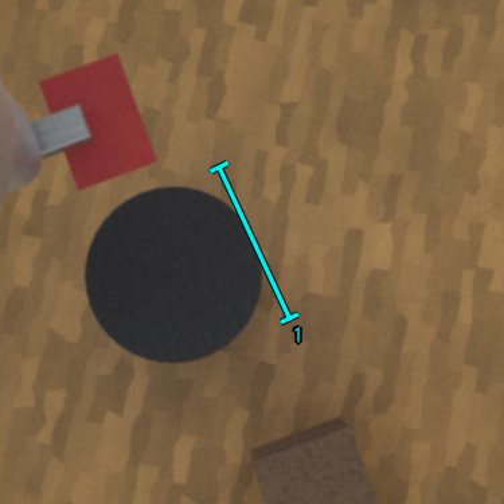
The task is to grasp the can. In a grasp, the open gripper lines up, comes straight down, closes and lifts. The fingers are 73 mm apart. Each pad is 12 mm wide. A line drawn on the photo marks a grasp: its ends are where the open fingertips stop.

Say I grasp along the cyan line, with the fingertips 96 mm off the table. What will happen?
It slips out as the fingers close.
